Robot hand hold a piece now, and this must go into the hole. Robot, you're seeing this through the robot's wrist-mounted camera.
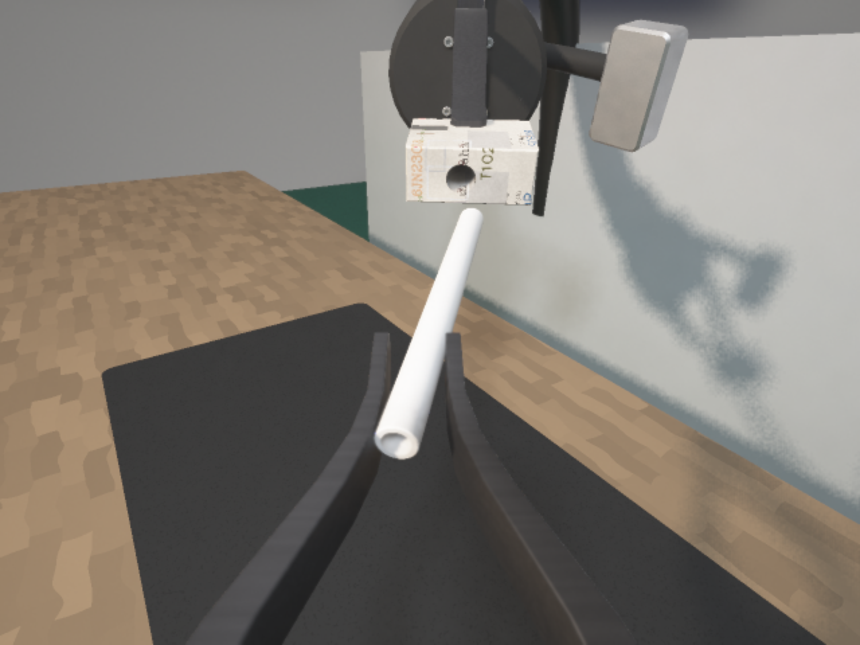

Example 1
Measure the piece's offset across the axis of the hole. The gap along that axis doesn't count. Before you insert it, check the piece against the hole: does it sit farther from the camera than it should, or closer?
Farther
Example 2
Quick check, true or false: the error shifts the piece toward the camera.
False
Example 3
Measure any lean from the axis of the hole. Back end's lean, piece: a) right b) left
b
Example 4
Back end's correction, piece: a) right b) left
a
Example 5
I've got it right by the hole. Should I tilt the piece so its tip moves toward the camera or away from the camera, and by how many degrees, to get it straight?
Tip toward the camera, 4°
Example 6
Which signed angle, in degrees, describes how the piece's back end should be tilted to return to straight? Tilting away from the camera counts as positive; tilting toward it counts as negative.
+4°
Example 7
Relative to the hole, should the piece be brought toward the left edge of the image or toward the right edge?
It should be brought toward the left edge.
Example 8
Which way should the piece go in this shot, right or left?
It should go left.
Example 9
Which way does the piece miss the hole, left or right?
right
